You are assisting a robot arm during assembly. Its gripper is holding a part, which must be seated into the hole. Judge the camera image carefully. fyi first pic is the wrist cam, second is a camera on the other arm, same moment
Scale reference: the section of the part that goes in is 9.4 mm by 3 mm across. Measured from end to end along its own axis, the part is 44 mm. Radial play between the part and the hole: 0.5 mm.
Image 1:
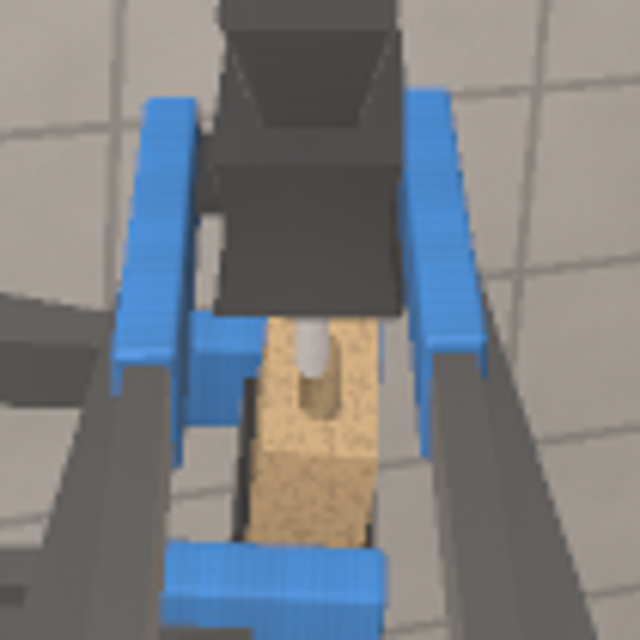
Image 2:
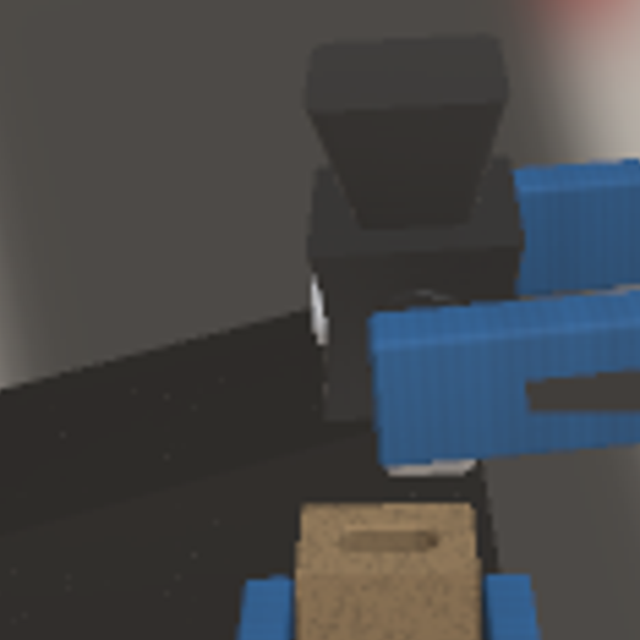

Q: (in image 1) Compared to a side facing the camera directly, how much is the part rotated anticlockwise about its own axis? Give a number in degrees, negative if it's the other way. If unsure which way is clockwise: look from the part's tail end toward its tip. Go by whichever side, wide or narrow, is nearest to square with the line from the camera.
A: -2.6

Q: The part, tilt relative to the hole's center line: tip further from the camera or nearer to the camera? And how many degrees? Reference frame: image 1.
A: nearer, 2.4 degrees

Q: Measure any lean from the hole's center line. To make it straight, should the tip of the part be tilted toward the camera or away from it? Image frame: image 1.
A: The tip should be tilted 2.4° away from the camera.

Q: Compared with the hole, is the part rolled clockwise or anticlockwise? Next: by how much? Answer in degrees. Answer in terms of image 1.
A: clockwise, 0.7 degrees

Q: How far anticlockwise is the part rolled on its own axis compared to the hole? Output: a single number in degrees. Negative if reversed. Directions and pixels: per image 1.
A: -0.7

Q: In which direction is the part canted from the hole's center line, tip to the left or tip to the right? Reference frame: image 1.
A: right

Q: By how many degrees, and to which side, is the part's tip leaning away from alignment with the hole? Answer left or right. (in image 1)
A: 7.3 degrees, right

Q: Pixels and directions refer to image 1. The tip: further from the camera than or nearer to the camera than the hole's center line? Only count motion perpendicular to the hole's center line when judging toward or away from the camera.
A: nearer

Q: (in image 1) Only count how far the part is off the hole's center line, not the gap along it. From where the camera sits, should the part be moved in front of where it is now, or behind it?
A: behind
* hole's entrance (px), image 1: (322, 371)
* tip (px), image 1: (313, 339)
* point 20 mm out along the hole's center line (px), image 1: (344, 228)
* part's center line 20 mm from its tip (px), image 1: (312, 177)
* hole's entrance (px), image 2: (387, 537)
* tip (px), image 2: (430, 464)
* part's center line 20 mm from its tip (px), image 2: (419, 296)
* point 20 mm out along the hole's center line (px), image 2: (386, 364)
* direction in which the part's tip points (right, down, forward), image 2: [0.05, 0.93, 0.36]
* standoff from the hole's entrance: 9.7 mm
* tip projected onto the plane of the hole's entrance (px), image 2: (430, 548)
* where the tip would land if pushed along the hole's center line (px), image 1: (302, 408)

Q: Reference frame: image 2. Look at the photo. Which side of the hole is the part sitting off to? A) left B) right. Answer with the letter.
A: B

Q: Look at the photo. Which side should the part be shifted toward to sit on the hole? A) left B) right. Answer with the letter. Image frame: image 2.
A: A

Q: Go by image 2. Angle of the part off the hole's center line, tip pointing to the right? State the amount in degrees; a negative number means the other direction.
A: 3.1
